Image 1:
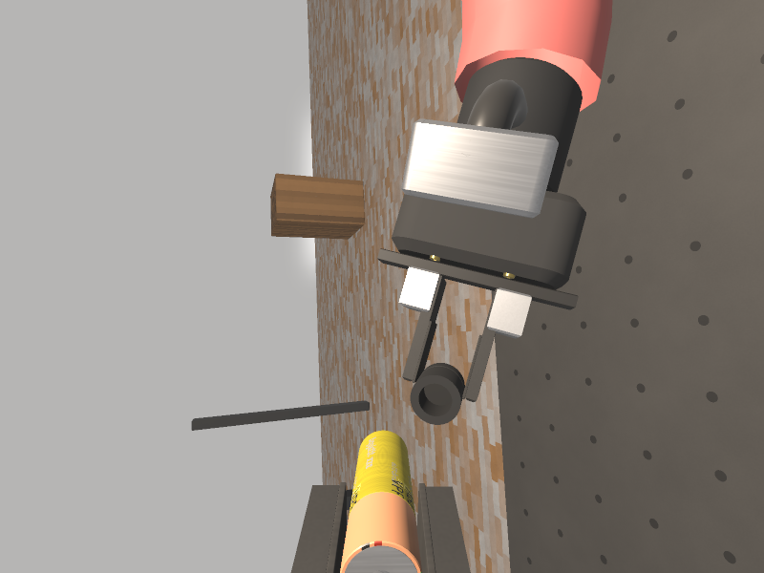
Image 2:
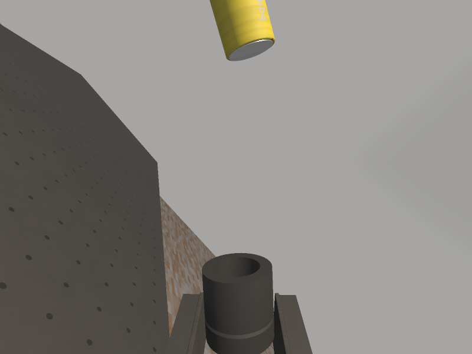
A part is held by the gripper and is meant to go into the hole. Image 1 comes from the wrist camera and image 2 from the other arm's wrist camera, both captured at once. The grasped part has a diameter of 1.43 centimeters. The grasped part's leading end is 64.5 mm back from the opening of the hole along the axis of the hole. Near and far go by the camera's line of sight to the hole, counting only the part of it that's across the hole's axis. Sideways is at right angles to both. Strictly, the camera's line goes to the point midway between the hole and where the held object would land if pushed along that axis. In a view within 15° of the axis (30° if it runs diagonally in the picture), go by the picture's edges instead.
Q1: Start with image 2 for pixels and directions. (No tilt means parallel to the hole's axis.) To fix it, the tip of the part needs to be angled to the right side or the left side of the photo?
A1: It needs to be angled to the left side.
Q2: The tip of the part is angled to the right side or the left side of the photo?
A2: It is angled to the right side.
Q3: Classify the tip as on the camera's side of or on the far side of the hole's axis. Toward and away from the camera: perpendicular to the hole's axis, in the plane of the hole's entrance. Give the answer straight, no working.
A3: camera's side
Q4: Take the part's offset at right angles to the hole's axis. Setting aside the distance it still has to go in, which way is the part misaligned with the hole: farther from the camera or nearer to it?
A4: Nearer
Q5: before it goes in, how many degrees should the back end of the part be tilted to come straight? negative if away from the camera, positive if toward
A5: -6°
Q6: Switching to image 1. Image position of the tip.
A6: (383, 453)
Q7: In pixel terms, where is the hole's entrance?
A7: (435, 400)
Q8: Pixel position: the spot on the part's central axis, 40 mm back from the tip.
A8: (381, 544)
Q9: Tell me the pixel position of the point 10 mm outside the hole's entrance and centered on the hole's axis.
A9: (431, 407)
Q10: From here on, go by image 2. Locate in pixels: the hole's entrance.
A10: (237, 266)
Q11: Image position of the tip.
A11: (250, 51)
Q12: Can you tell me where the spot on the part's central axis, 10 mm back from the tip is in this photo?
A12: (240, 13)
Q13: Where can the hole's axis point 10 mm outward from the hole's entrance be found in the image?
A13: (235, 236)
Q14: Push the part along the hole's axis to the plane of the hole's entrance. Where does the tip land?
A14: (259, 270)
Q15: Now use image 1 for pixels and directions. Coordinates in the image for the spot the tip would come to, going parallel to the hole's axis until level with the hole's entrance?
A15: (422, 387)
